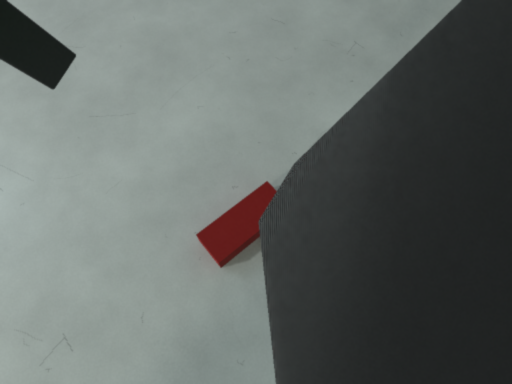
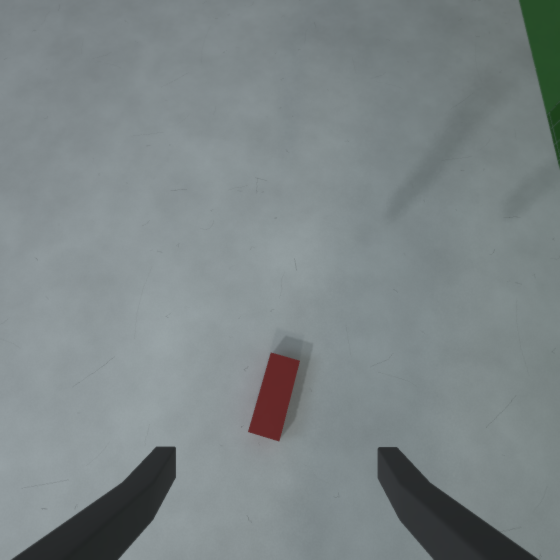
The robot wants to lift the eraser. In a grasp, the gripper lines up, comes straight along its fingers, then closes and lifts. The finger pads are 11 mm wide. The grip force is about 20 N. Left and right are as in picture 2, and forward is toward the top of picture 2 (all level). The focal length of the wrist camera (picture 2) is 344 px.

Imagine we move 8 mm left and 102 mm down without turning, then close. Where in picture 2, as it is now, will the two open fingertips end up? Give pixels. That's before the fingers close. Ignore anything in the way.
(209, 439) and (317, 439)

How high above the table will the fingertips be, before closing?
15 mm

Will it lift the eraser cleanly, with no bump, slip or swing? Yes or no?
No
